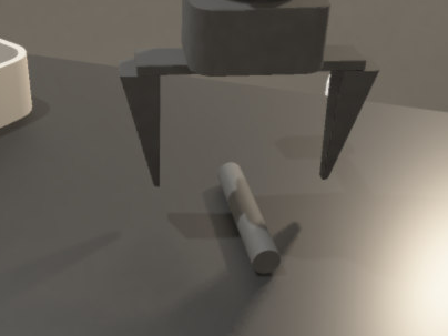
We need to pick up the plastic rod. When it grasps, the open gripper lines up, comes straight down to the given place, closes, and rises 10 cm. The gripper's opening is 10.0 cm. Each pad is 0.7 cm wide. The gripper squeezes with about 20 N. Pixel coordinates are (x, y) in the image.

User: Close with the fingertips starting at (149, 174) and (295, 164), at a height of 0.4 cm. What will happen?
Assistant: The fingers miss it, and close on air.
